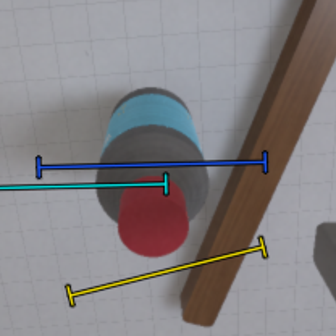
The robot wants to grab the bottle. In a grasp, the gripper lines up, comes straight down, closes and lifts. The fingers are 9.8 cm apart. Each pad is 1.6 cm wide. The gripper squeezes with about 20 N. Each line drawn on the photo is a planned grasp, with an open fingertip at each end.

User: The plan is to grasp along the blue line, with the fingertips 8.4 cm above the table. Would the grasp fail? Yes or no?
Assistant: Yes
